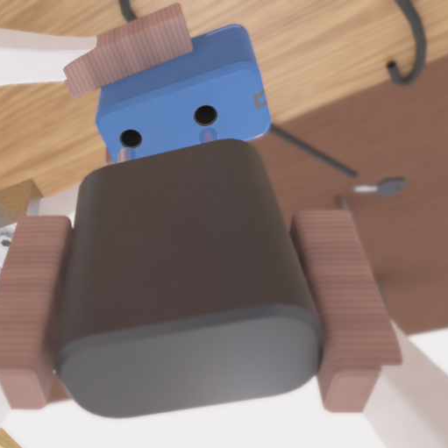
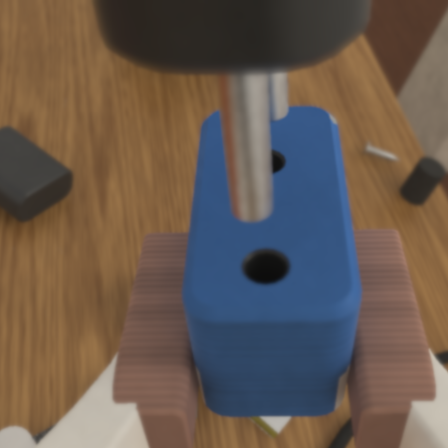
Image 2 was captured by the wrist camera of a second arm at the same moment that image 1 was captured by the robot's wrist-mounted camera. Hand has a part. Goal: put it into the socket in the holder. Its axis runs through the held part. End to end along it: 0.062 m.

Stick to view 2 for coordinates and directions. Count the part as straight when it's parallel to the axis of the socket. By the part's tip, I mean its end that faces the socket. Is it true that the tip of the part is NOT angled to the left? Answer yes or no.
yes
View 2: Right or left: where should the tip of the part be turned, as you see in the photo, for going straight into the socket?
left
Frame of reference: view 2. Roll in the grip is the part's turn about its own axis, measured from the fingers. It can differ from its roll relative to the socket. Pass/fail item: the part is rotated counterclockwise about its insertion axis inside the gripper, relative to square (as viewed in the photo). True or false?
True
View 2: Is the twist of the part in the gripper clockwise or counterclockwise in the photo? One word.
counterclockwise
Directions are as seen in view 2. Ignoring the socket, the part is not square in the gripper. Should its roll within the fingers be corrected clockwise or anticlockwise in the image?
Clockwise
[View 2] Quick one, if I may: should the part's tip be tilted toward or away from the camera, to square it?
Away
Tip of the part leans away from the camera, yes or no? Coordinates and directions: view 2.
No
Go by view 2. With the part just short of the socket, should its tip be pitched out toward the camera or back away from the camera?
Back away from the camera
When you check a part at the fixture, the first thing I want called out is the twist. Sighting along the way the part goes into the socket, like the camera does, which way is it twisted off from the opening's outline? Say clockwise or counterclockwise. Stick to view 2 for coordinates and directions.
clockwise
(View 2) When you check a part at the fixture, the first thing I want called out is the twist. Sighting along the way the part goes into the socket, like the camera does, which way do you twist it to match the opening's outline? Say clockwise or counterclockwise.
counterclockwise
